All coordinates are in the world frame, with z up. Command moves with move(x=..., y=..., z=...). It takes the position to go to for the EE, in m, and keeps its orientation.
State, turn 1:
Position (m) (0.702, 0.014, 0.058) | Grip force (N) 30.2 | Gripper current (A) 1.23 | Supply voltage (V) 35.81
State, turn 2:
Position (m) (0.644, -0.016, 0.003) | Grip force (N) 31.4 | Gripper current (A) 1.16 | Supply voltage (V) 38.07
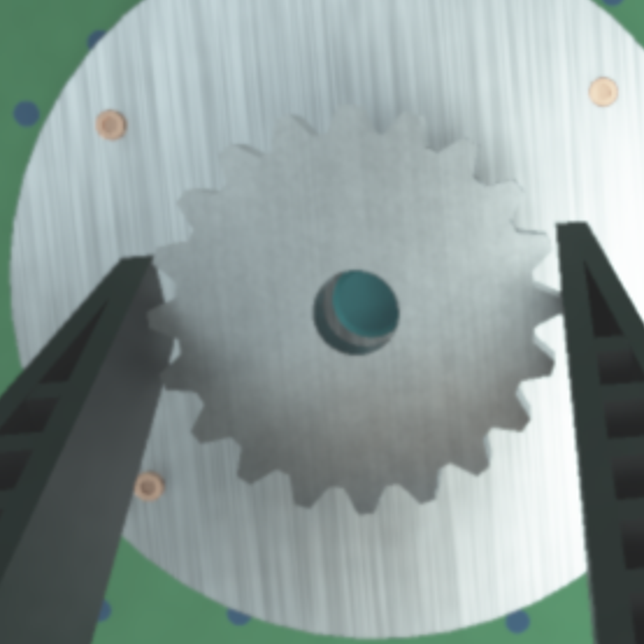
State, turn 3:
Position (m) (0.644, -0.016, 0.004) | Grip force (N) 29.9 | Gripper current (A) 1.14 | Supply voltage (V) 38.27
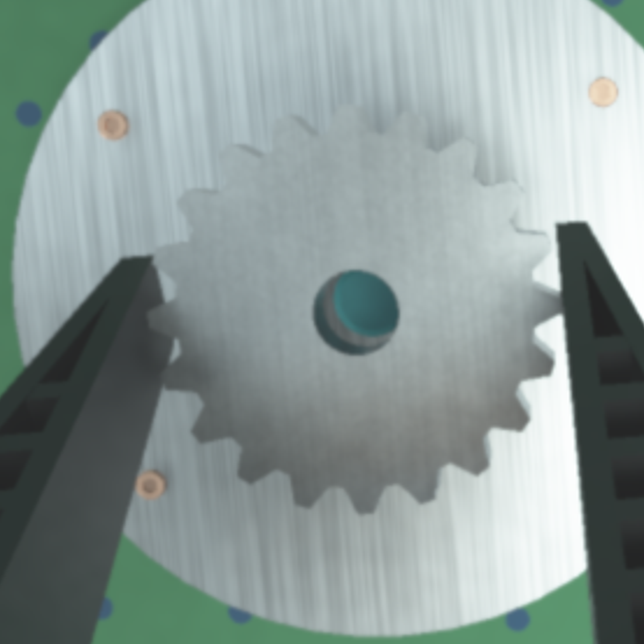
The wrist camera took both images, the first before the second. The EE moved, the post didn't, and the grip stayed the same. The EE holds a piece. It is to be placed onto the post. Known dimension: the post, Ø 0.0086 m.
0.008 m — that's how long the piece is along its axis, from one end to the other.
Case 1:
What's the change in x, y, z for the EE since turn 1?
(-0.058, -0.030, -0.054)
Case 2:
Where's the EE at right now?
(0.644, -0.016, 0.004)
